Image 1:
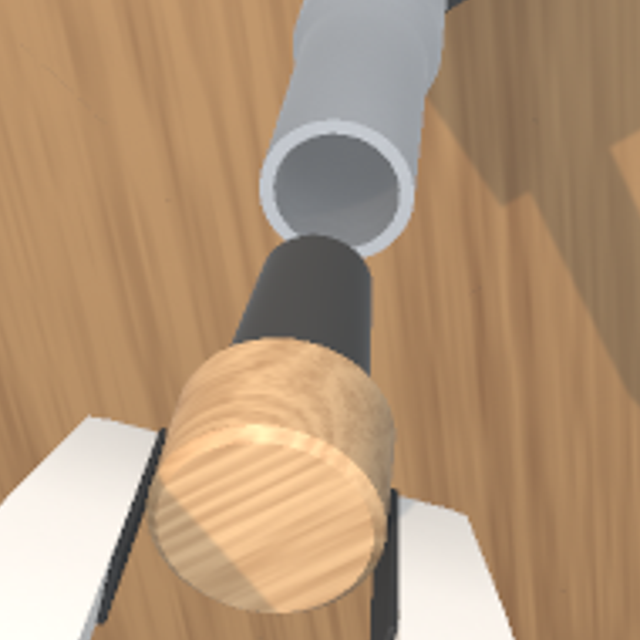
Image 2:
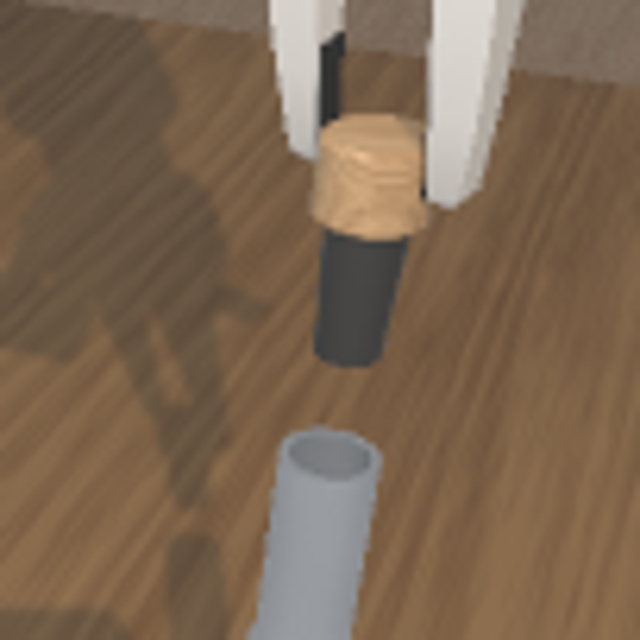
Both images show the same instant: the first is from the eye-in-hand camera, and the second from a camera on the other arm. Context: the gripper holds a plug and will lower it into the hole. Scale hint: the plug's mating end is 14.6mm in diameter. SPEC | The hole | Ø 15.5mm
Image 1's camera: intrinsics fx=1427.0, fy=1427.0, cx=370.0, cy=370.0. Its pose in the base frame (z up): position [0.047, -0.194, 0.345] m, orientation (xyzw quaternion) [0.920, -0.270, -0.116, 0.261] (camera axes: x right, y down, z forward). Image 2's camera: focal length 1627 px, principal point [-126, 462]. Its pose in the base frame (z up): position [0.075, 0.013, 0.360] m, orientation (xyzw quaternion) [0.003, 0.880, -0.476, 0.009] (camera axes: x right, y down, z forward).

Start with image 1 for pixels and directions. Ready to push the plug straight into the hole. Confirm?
Yes. It's lined up and straight, so push it straight in.
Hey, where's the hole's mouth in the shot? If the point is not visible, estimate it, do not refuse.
[336, 192]
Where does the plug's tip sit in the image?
[316, 285]
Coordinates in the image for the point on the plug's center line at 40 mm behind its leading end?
[267, 516]
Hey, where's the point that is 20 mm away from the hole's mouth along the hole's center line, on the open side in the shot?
[319, 272]
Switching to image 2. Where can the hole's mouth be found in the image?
[330, 455]
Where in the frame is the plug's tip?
[347, 351]
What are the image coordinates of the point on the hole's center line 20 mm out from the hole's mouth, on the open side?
[344, 363]
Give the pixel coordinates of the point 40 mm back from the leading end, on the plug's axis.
[380, 144]
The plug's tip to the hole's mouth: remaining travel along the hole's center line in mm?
22.5 mm
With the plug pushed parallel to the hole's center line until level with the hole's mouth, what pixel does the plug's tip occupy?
[331, 454]
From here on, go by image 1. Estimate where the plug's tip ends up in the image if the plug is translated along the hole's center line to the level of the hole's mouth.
[335, 194]
